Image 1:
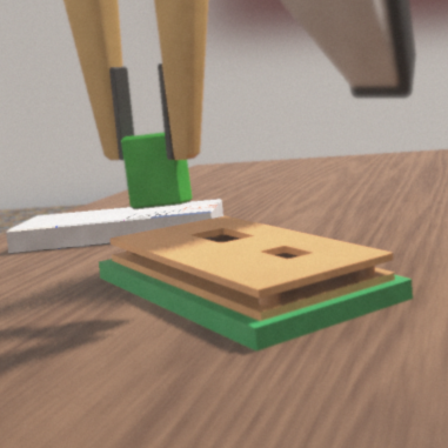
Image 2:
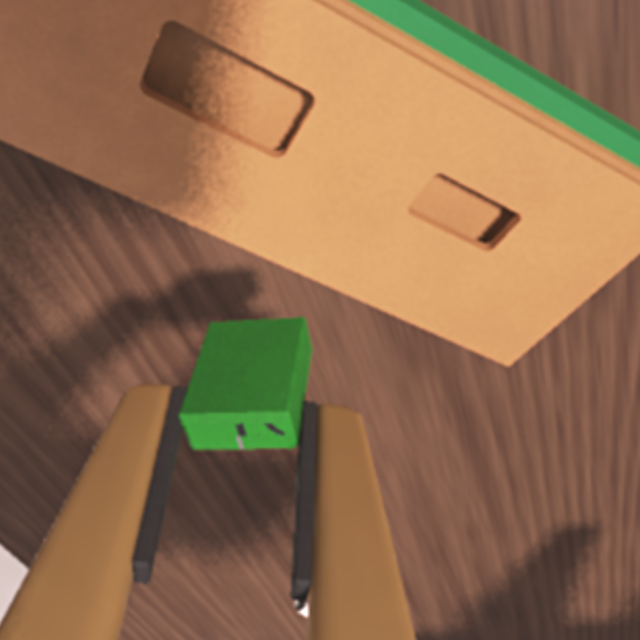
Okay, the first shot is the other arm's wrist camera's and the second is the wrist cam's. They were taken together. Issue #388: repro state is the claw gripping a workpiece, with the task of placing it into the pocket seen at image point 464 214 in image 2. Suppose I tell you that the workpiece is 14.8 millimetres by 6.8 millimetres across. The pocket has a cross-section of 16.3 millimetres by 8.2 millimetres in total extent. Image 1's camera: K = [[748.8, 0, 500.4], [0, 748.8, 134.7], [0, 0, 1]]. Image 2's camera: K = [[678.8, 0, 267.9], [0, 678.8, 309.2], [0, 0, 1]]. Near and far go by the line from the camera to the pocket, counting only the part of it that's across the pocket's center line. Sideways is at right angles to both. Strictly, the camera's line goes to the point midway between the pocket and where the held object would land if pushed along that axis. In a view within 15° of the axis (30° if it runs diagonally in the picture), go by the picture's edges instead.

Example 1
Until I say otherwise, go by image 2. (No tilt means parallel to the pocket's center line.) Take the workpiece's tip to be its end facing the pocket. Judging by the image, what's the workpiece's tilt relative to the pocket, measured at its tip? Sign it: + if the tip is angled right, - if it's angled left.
4°

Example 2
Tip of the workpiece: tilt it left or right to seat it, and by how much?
Left by 4°

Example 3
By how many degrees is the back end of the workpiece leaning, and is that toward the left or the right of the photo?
4°, toward the left.

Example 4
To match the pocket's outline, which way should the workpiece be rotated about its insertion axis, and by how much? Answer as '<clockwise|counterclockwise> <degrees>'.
clockwise 39

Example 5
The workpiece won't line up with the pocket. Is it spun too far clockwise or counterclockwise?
It's spun 39° too far counterclockwise.

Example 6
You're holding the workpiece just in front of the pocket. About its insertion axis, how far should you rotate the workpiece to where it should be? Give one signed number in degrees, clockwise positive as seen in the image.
+39°

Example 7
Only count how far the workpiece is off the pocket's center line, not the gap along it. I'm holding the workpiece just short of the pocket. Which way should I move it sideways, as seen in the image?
Right.

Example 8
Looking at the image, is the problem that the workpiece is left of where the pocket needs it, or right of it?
It's left of it.

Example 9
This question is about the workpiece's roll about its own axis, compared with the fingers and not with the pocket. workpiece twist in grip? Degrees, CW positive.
-17°

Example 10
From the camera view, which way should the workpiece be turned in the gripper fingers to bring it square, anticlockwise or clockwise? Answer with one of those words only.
clockwise

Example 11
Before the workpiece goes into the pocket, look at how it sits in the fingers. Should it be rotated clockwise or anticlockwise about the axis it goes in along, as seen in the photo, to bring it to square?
It should be rotated clockwise.

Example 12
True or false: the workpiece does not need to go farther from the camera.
True

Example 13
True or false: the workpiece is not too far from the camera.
False

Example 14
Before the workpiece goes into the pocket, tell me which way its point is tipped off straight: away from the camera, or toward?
Away
